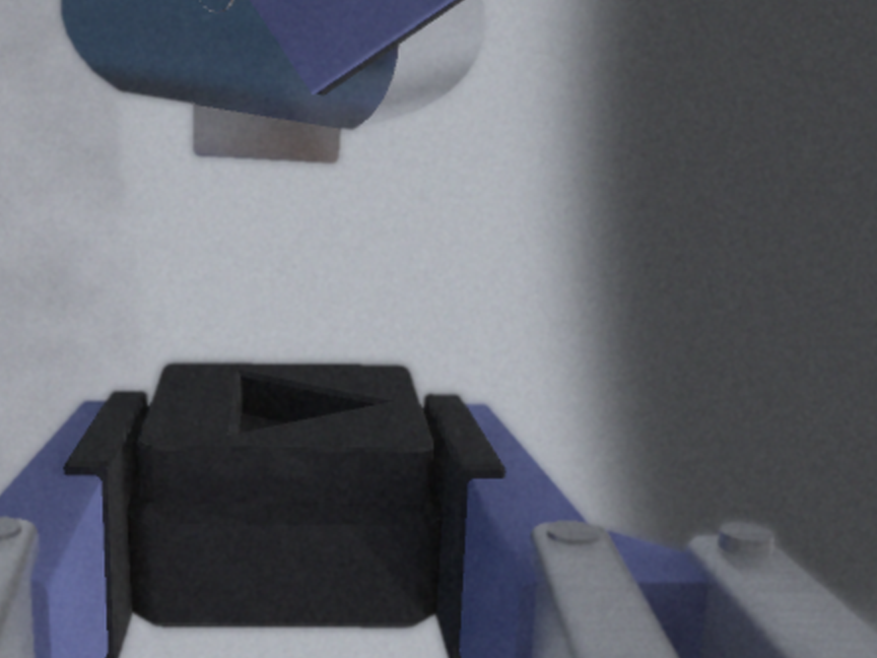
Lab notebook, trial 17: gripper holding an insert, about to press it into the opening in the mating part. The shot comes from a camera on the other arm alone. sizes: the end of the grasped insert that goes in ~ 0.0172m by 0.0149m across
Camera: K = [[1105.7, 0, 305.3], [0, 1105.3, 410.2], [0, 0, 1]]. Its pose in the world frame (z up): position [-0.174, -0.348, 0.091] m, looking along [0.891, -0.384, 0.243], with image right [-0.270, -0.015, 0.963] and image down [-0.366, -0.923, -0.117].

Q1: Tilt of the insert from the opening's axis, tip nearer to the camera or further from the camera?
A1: Further
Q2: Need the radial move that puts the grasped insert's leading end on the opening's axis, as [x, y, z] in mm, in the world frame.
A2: [-5.8, 0.0, 1.1]
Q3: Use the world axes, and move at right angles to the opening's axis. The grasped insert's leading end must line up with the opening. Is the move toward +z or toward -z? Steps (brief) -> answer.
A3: Move to the right ≈ 2.5 mm, along [-0.25, -0.03, 0.97]
Move further from the camera ≈ -5.4 mm, along [0.97, -0.02, 0.25]
z: 2.5 × 0.97 + -5.4 × 0.25 = 1.1 mm
So: +z
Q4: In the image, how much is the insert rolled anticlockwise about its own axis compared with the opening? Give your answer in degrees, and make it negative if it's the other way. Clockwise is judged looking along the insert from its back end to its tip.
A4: -31
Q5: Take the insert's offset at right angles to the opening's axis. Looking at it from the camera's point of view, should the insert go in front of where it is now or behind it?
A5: front
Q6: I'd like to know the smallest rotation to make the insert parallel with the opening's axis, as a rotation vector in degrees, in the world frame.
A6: [-1, 0, -4]
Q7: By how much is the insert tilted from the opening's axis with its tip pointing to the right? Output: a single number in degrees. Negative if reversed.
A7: -2
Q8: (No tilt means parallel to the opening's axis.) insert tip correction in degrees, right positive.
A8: 2
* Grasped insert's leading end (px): (267, 152)
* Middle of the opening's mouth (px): (286, 400)
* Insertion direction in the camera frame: [-0.01, 0.93, 0.36]
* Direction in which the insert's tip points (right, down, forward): [-0.05, 0.90, 0.42]
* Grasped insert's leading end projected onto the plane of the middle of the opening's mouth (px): (266, 385)
